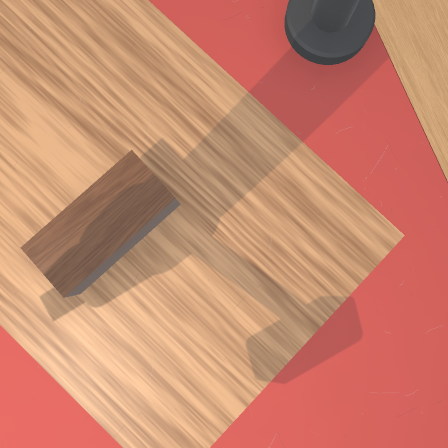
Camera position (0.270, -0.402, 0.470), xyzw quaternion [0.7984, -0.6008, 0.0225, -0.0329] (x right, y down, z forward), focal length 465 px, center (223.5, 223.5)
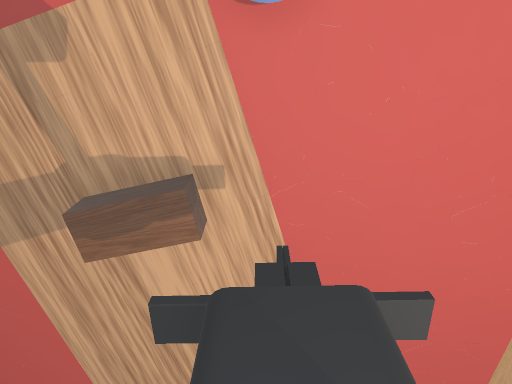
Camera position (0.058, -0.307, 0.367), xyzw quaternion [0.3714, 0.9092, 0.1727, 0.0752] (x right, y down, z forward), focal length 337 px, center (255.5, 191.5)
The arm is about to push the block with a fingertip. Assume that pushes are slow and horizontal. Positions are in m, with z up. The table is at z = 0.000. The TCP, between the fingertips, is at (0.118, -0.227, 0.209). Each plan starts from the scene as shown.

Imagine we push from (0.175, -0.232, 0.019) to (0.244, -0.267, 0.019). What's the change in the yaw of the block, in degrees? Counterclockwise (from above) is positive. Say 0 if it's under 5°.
0

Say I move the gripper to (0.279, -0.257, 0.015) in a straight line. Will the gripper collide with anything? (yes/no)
yes

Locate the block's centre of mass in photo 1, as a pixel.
(105, 224)
